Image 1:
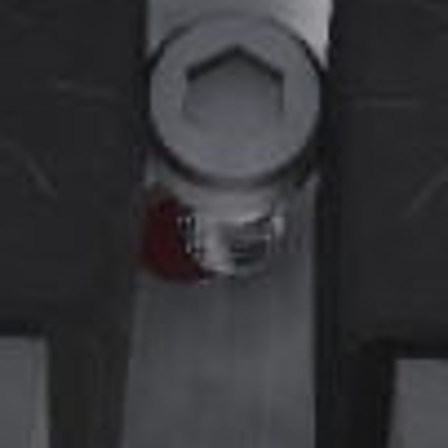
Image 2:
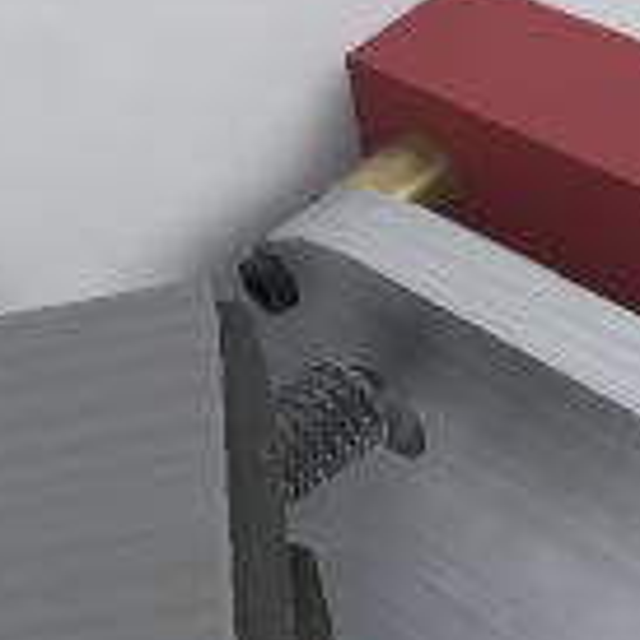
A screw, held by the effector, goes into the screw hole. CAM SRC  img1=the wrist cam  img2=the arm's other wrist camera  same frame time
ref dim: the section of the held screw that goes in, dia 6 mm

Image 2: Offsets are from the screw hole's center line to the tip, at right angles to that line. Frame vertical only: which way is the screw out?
Toward the top

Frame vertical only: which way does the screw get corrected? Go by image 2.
Toward the bottom

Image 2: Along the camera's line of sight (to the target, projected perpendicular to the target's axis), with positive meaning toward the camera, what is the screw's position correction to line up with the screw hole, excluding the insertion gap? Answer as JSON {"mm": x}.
{"mm": -2.2}

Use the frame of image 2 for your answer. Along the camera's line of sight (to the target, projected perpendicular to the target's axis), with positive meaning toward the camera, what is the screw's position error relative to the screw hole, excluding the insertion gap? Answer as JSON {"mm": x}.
{"mm": 2.2}

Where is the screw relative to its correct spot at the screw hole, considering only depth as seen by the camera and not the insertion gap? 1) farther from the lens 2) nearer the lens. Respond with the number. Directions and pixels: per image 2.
2
